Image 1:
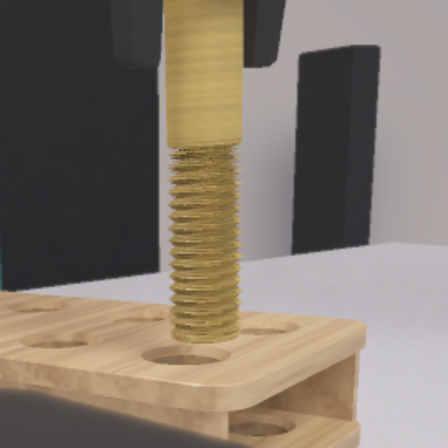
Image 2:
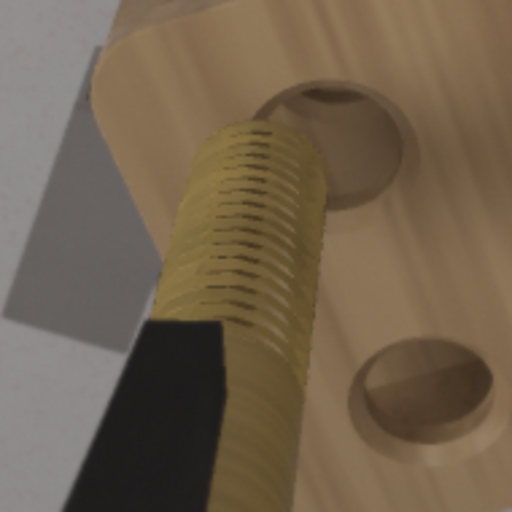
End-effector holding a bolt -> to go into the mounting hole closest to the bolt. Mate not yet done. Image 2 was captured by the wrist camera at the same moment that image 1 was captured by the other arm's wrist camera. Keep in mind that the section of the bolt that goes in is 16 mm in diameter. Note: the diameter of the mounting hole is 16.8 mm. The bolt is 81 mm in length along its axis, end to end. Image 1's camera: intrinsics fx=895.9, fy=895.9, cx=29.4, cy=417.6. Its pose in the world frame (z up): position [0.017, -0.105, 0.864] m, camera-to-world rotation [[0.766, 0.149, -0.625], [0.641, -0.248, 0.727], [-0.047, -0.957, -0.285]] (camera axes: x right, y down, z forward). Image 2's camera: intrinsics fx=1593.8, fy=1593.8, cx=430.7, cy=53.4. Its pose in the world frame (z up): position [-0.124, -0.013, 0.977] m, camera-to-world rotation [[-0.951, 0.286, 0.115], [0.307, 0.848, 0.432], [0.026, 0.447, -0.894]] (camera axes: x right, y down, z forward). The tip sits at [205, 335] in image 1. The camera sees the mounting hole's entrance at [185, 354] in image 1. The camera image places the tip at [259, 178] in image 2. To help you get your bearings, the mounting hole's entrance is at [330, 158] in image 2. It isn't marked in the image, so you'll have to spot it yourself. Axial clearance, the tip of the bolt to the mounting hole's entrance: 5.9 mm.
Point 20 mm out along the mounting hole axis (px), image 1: [185, 268]
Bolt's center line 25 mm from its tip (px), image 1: [204, 221]
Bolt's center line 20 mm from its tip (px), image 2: [241, 274]
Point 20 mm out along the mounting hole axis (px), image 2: [325, 255]
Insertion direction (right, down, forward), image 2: [-0.03, -0.45, 0.89]
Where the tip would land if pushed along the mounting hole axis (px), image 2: [263, 152]
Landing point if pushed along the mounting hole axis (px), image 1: [205, 361]

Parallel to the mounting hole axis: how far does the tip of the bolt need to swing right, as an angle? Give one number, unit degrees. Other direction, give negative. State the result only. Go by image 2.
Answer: -1

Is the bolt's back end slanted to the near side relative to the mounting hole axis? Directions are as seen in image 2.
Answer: Yes

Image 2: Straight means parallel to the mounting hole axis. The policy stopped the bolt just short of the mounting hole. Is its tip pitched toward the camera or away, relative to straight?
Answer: Its tip is pitched away from the camera.

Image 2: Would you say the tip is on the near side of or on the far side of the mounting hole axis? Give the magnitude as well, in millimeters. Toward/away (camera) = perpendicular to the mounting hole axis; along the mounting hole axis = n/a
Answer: 0 mm

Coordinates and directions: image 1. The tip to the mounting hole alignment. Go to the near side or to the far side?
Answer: Far side

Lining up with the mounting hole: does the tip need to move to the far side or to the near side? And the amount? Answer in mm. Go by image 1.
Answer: 6 mm to the far side

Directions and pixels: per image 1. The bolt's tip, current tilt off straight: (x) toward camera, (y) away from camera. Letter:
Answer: y

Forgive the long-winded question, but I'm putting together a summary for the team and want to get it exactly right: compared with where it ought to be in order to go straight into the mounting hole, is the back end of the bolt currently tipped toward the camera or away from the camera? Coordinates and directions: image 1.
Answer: Toward
